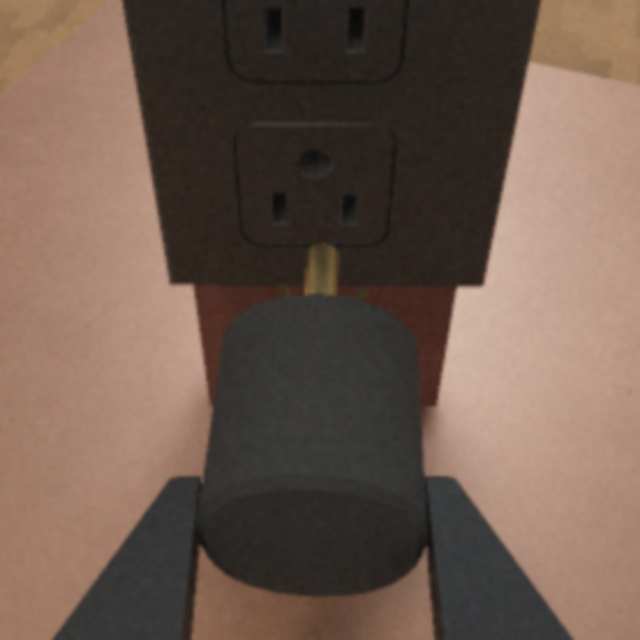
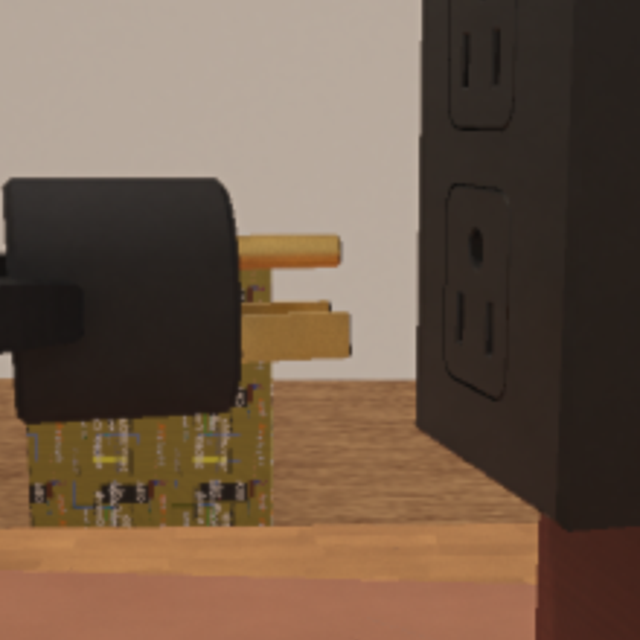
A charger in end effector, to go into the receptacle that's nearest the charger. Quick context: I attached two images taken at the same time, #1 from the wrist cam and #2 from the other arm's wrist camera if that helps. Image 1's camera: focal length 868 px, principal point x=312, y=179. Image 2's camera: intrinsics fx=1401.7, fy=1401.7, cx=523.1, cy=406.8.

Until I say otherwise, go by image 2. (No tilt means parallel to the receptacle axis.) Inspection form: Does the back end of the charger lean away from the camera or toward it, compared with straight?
The back end leans 2° away from the camera.
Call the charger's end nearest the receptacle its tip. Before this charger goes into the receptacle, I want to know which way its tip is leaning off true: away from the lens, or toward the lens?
Toward the lens
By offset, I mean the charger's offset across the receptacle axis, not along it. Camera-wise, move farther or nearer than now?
Farther
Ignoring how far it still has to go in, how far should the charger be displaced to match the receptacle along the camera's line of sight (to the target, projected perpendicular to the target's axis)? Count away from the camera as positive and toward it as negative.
+1.4 mm
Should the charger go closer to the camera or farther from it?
Farther
